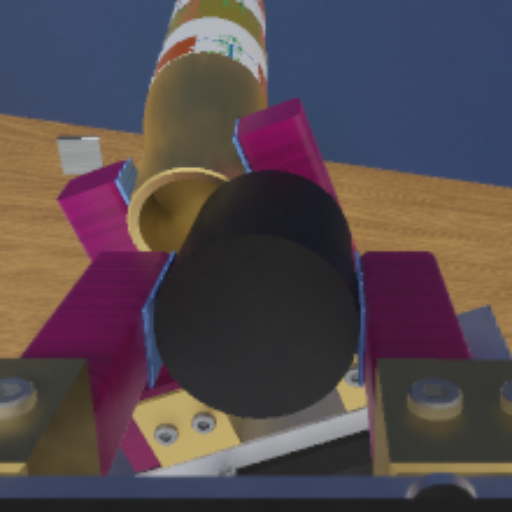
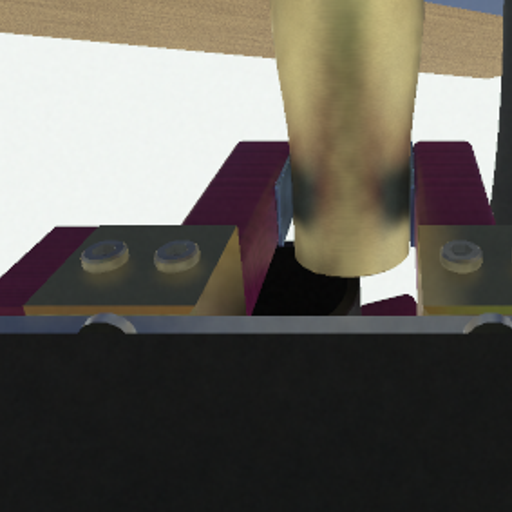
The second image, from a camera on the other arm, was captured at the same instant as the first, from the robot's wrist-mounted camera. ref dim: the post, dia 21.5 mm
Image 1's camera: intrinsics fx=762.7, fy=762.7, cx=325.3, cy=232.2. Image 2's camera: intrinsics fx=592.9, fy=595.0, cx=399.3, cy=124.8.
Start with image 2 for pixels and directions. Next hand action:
Tilt the held object's back end 13 degrees to the near side, pivoting on its leading end. Shift the held object 13 mm right and 5 mm to the far side. Then slide it straight on.
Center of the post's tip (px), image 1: (191, 225)
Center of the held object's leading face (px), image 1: (271, 246)
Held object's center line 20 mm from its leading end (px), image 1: (262, 296)
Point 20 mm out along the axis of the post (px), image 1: (182, 297)
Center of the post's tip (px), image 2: (352, 251)
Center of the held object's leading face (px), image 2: (284, 285)
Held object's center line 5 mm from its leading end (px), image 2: (287, 306)
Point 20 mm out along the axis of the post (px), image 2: (354, 346)
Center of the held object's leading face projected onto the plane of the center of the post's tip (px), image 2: (284, 269)
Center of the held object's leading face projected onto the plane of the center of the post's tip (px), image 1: (271, 236)
